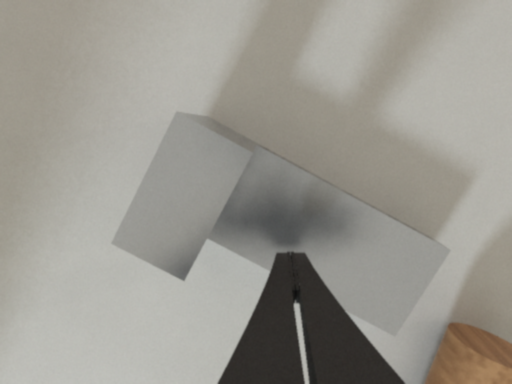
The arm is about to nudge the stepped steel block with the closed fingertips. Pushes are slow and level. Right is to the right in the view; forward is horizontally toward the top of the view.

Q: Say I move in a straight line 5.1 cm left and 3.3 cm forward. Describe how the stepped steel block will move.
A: It slides, and turns clockwise by about 20° (seen from above).
